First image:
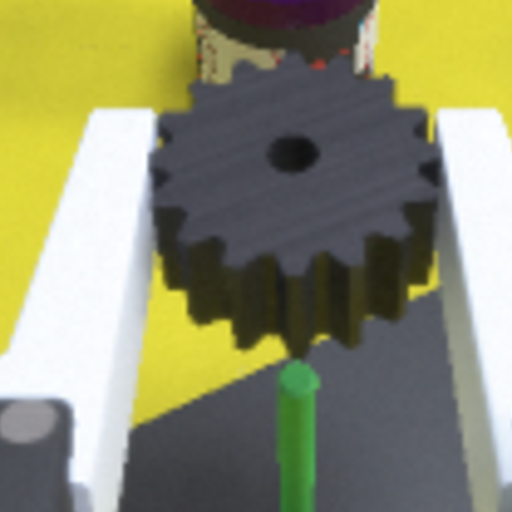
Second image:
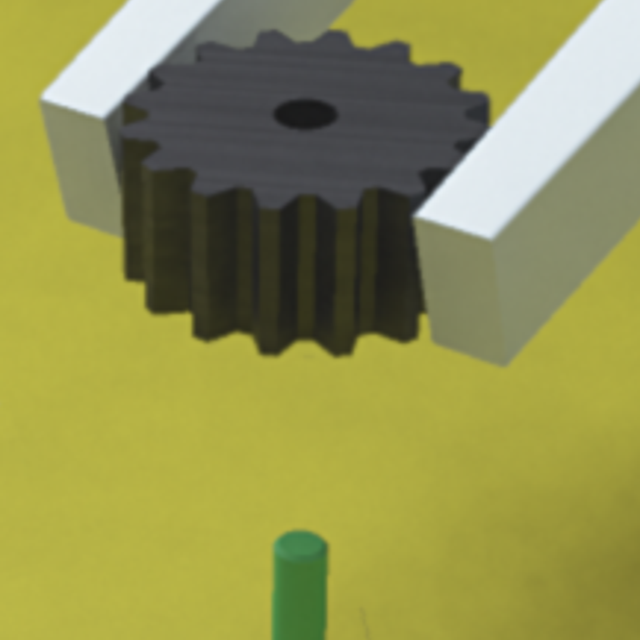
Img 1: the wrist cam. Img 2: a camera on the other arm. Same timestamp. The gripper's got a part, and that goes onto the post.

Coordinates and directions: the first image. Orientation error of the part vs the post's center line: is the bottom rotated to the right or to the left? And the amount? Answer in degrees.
Right, 1.5°
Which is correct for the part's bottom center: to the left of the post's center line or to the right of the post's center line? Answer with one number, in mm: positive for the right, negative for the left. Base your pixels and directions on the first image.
-0.1
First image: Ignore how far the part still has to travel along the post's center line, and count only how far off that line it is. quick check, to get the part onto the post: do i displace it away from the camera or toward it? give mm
toward the camera, 0.8 mm
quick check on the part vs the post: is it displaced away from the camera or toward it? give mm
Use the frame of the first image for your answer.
away from the camera, 0.8 mm
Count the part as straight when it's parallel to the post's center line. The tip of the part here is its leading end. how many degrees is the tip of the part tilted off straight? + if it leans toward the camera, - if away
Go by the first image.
+2.6°
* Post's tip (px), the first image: [297, 378]
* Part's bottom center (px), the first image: [296, 238]
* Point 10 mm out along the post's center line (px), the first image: [297, 339]
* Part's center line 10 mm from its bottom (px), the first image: [294, 183]
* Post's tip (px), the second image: [300, 542]
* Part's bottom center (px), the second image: [303, 258]
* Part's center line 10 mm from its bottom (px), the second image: [304, 162]
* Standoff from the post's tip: 31.4 mm
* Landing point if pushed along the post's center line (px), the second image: [297, 546]
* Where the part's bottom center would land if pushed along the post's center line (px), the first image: [296, 373]
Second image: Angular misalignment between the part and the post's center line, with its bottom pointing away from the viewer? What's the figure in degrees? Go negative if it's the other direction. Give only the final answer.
3.0
